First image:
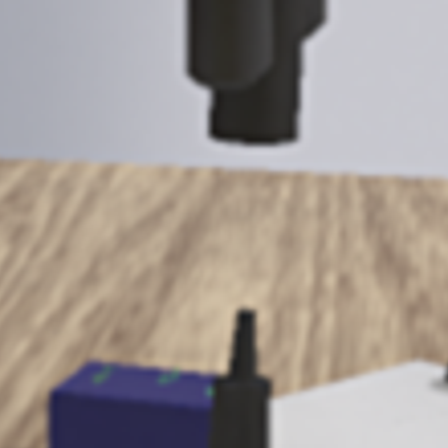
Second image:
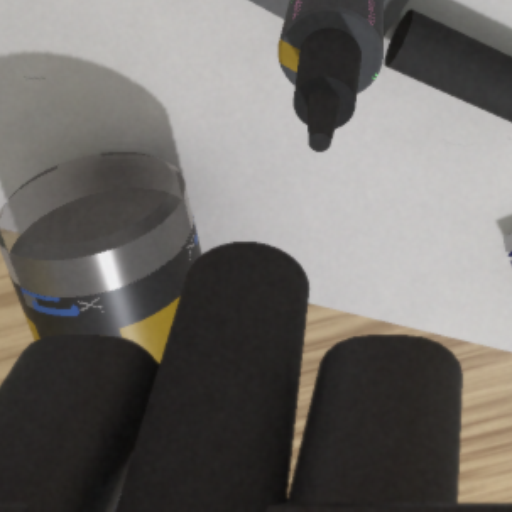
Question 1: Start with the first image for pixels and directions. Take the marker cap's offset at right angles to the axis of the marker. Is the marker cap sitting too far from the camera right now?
No
